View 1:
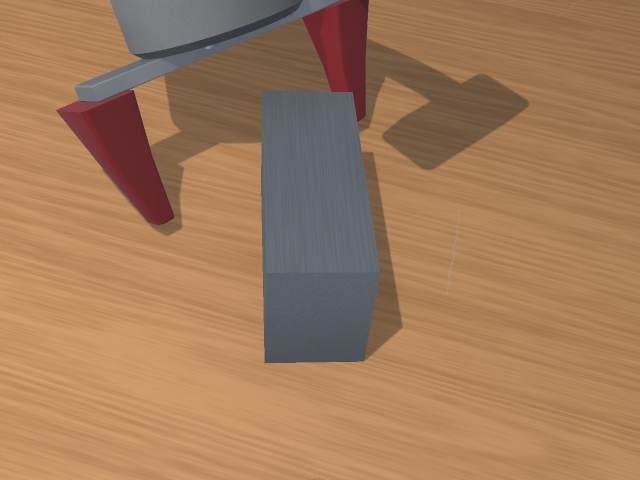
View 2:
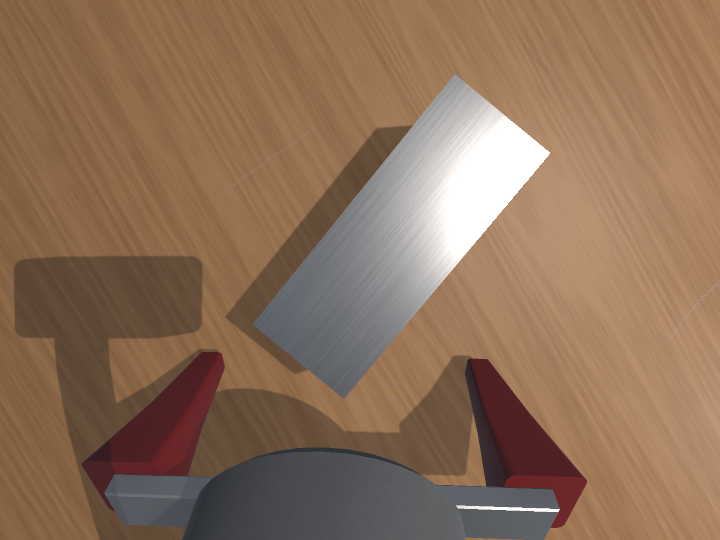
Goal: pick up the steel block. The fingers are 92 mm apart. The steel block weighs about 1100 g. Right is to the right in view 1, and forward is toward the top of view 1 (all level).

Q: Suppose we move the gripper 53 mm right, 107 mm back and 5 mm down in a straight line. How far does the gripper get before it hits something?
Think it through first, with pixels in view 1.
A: Path of the gripper's tip: (265, 166) to (415, 409)
Height above the table: 7 mm to 1 mm
After 33 mm, the body of the gripper hits the steel block at (262, 91).
Answer: About 33 mm
